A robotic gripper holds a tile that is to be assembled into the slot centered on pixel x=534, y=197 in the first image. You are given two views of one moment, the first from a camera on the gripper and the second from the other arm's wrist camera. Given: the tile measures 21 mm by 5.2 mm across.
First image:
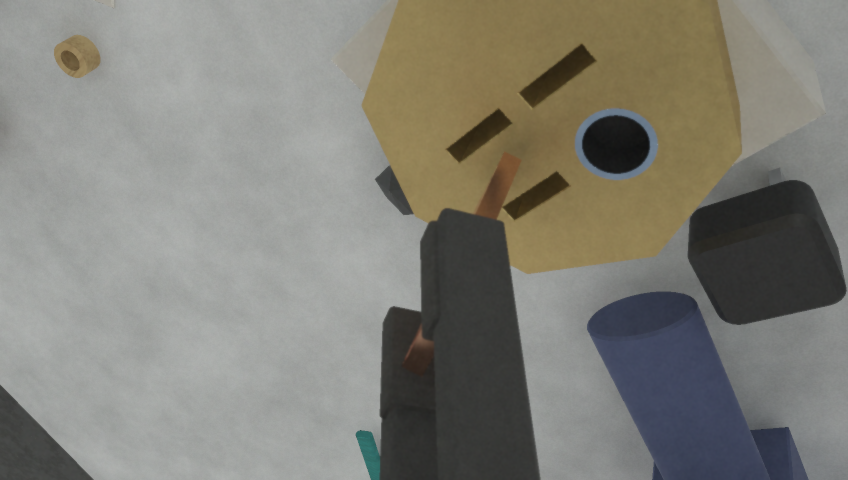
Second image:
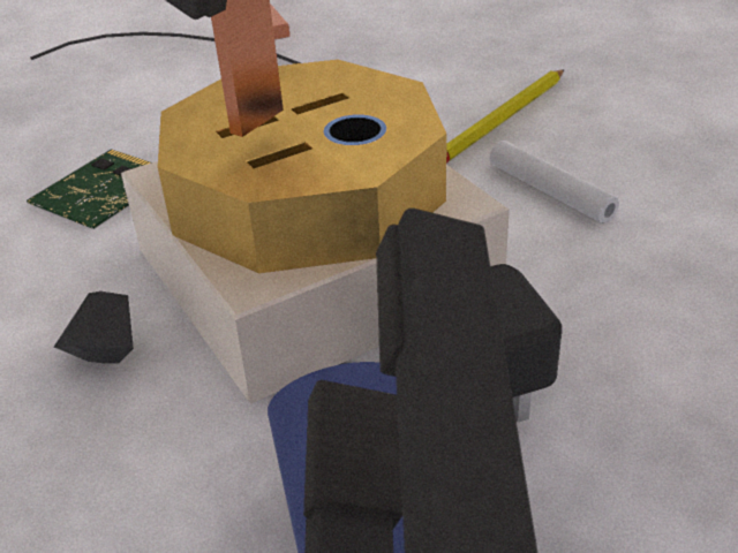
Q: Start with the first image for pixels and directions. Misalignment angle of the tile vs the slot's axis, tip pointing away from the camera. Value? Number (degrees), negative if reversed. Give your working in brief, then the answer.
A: If it were straight, the tile would be seen about 35° from end-on
It's seen about 35° from end-on
Its tail end leans 35 - 35 = 0°
Final answer: 0

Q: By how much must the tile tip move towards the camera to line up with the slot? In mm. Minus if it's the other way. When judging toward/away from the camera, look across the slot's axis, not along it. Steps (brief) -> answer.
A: The first image: tip at [498, 183], slot at [534, 197]
The second image: tip at [257, 122], slot at [279, 154]
Let g be the gap along the axis, d the offset away from the first image's camera, and s the offset to the right in the first image
s ≈ -11.0 mm
In the first image it looks -0.3 mm out along the axis: 0.57 g + 0.82 d + 0.04 s = -0.3
In the second image it looks 11.5 mm out along the axis: 0.87 g - 0.39 d - 0.3 s = 11.5
Solving: g = 7.2 mm, d = -4.9 mm
Final answer: -4.9

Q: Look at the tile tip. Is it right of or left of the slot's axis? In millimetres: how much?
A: Left, 11.0 mm

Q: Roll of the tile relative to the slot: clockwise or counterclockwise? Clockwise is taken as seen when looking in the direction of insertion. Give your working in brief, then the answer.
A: Across its tip, its midline runs from [490, 179] to [506, 187]
Matched to the slot, that would run from [492, 177] to [504, 190]
So it's rolled about 24° counterclockwise
Final answer: Counterclockwise
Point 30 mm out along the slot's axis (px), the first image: [512, 259]
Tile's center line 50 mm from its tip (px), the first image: [446, 299]
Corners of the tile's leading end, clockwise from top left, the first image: [504, 151], [521, 159], [492, 214], [476, 206]
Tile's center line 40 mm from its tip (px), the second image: [240, 4]
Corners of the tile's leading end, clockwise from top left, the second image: [230, 133], [271, 107], [283, 110], [242, 137]
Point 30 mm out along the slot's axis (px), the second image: [269, 69]
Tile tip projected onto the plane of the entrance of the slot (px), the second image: [260, 141]
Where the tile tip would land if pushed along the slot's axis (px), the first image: [504, 170]
